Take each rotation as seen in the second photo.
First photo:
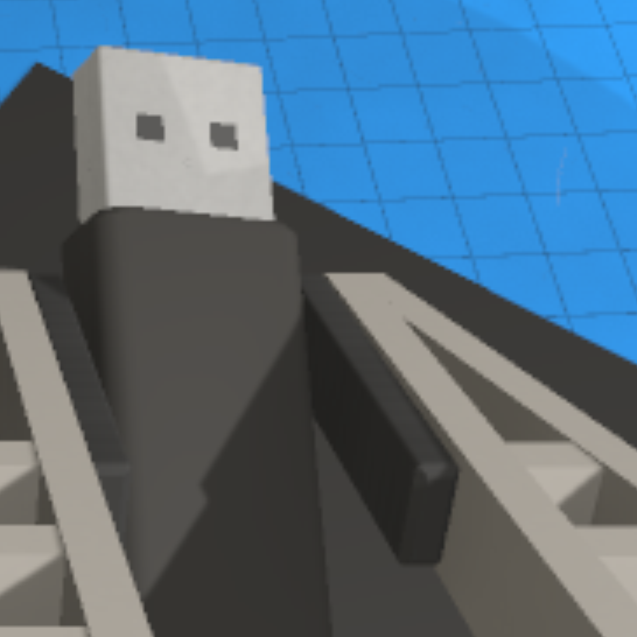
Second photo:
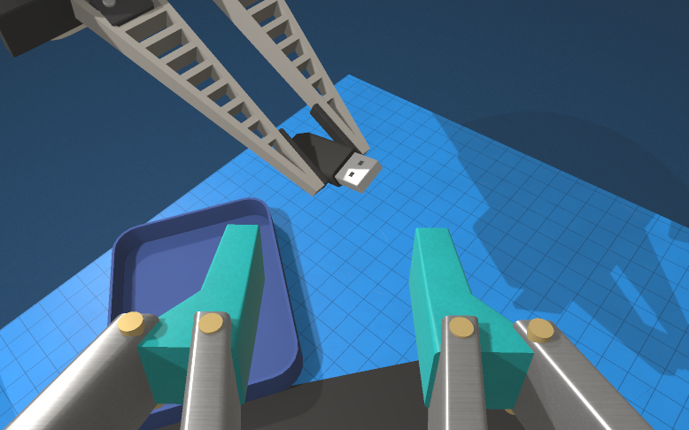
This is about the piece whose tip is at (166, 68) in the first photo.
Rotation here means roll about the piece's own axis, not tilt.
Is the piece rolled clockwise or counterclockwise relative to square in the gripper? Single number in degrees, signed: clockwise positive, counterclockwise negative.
-14
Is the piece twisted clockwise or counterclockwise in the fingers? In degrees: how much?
counterclockwise, 14°
